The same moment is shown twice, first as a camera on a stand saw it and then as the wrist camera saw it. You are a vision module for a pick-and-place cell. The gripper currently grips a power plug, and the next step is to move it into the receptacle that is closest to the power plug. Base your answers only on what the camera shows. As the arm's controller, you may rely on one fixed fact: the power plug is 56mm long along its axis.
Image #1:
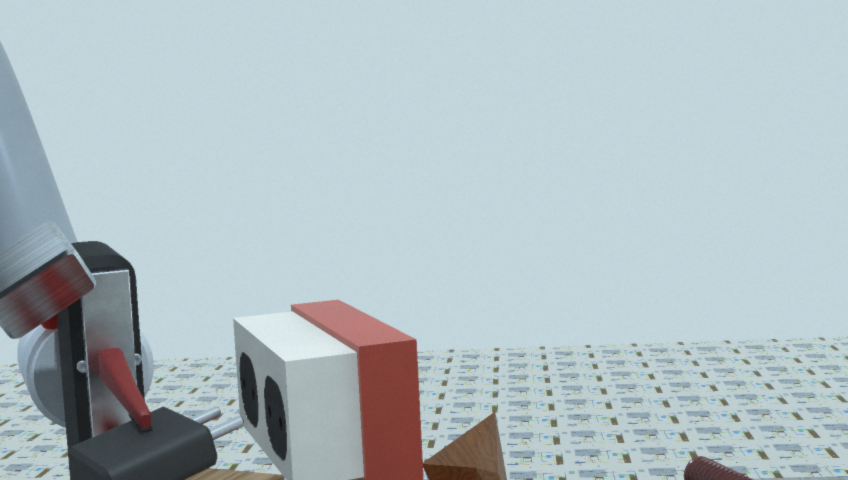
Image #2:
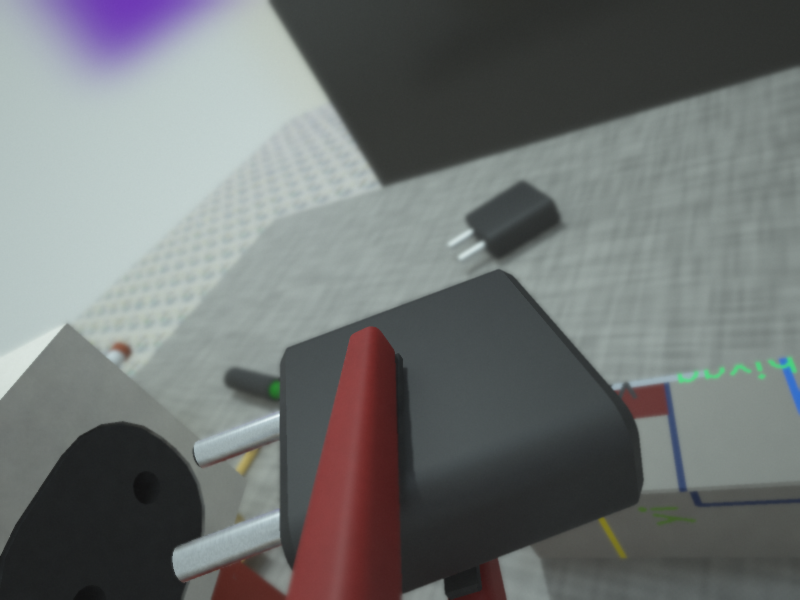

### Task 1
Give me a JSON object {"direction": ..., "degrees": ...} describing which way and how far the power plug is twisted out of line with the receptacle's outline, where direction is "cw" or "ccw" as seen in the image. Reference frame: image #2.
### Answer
{"direction": "cw", "degrees": 2}

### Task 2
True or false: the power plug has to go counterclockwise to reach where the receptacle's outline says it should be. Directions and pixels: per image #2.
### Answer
True.

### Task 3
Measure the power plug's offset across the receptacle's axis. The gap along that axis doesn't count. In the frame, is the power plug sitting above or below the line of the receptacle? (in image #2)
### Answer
Above

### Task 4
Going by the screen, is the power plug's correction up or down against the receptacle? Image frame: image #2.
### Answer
The correction is down on the screen.

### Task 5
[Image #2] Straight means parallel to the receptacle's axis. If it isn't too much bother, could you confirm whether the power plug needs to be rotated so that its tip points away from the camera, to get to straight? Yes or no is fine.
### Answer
Yes

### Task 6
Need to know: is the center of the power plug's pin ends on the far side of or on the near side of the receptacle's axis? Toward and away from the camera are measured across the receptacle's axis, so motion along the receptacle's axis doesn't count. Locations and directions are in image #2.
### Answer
Near side
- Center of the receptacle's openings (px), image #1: [275, 417]
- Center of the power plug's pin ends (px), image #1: [230, 415]
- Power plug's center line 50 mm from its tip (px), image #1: [106, 472]
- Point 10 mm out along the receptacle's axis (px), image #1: [249, 421]
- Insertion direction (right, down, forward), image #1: [0.94, -0.09, 0.34]
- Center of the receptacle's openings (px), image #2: [120, 541]
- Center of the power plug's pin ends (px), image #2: [189, 504]
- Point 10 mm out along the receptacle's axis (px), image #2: [168, 526]
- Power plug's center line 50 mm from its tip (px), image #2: [523, 378]
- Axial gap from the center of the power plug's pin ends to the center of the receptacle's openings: 0.0170 m
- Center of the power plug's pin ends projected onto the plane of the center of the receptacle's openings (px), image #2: [104, 532]
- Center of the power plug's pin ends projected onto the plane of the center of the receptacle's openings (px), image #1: [274, 409]
